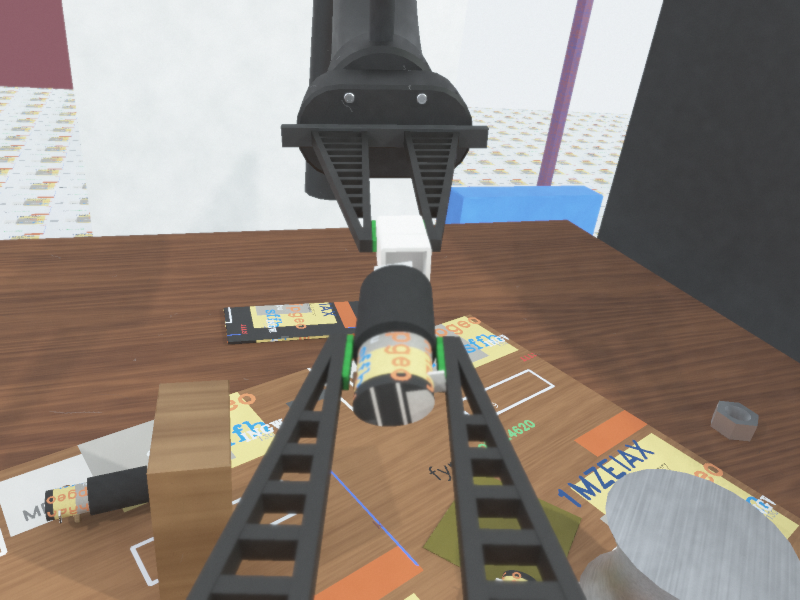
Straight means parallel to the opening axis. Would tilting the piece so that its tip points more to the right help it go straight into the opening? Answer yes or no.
no
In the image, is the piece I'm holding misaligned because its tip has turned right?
Yes
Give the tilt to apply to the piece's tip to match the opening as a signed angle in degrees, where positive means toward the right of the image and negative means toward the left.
-5.3°
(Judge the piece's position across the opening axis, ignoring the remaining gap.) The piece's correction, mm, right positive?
3.1 mm
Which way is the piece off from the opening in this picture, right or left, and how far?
Left, 3.1 mm
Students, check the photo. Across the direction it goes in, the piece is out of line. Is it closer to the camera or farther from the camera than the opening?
Closer
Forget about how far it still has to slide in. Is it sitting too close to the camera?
Yes
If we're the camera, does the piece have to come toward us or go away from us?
away from us
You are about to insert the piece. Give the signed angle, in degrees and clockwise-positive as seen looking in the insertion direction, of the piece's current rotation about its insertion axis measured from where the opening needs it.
-10.4°
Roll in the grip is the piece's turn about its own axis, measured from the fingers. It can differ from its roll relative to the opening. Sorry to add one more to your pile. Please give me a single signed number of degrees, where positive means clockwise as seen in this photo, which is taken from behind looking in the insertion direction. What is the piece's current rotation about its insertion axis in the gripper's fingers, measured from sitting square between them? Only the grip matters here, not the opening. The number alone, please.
-10.4
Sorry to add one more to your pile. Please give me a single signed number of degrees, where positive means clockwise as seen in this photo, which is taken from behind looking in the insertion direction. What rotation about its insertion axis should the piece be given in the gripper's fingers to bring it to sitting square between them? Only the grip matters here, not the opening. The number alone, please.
10.4
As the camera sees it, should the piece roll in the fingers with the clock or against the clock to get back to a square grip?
with the clock
